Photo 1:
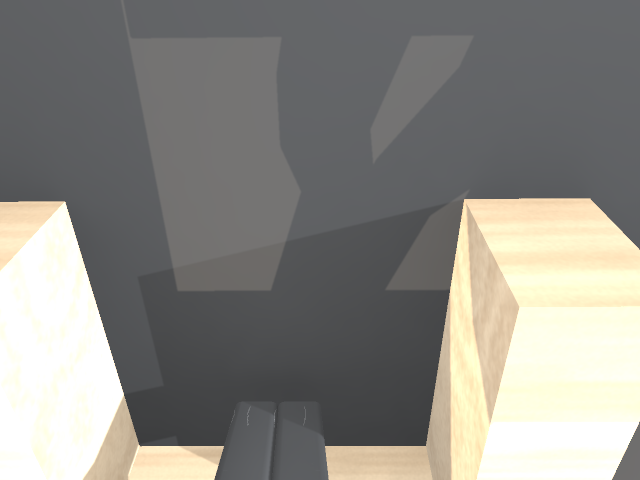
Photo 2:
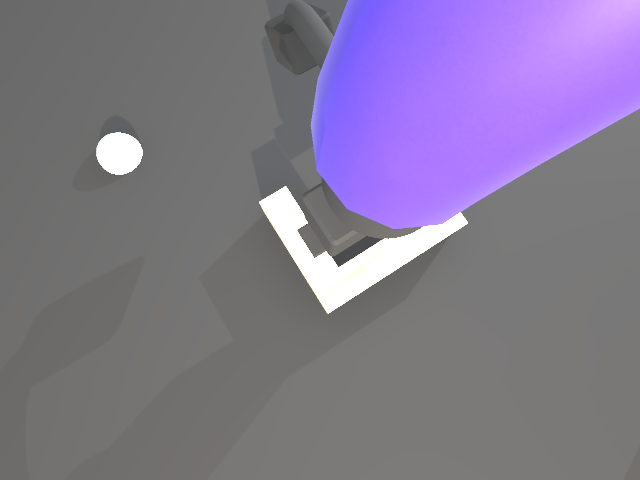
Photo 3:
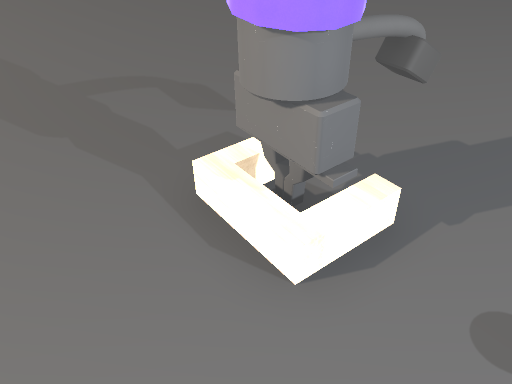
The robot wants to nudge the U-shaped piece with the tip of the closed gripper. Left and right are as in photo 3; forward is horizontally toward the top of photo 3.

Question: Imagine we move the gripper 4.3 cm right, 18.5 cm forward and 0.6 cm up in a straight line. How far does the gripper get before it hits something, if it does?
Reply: About 4.0 cm
